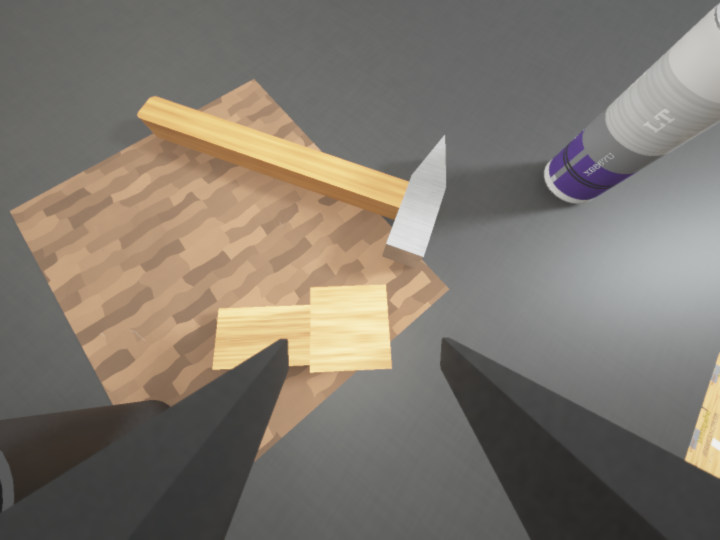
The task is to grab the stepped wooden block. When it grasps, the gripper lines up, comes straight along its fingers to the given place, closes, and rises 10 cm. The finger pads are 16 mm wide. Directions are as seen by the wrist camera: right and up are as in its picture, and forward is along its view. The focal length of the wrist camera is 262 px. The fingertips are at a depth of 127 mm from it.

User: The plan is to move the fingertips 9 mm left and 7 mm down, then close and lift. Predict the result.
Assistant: The fingers miss it, and close on air.
